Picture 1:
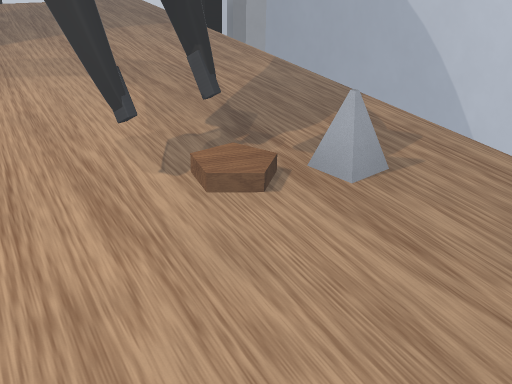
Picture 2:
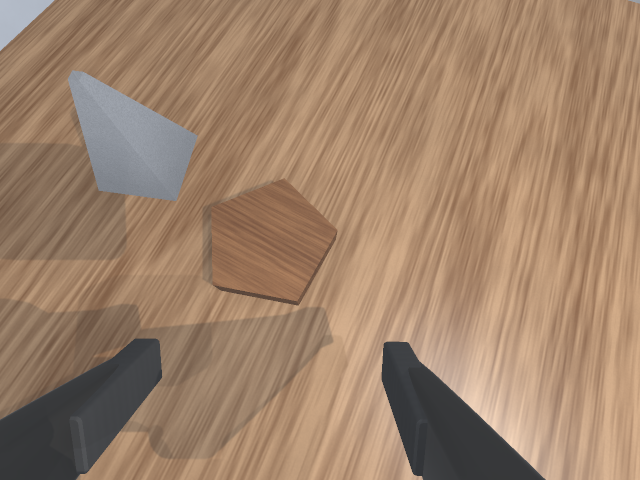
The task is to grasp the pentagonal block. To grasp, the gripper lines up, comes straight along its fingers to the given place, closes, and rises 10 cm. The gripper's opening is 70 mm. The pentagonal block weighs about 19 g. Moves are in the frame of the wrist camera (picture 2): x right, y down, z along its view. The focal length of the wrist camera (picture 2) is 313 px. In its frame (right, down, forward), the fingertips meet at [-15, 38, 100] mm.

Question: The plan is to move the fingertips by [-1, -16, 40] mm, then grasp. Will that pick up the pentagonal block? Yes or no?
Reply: Yes

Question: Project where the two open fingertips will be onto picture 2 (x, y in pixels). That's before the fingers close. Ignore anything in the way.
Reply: [204, 287] and [361, 290]

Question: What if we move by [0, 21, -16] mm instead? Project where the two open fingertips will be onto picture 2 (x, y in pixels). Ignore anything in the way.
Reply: [130, 461] and [394, 463]

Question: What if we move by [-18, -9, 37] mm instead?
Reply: [163, 306] and [324, 309]

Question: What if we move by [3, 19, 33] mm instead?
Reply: [208, 374] and [373, 376]
